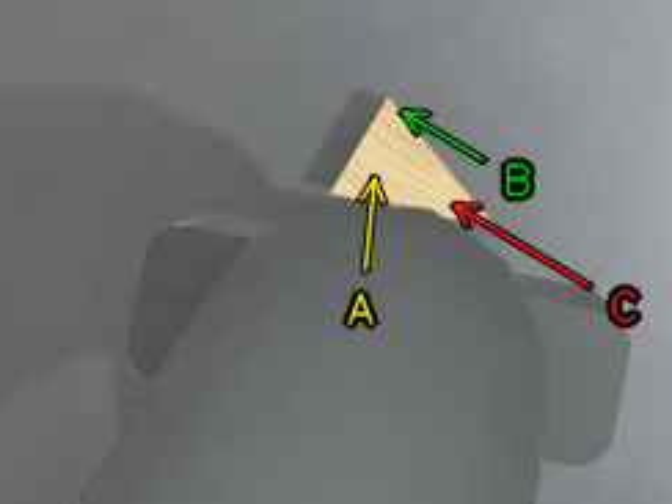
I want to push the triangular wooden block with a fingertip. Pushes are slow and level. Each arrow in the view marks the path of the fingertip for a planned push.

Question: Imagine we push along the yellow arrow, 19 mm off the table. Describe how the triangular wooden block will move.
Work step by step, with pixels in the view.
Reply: The push goes from [365, 270] to [374, 179].
In the view, it goes mostly up.
The center of mass is at [405, 171].
The push's line passes left of the center of mass.
Pushing up, left of the center of mass, turns it clockwise.
Answer: It slides, and turns clockwise by about 15° (seen from above).
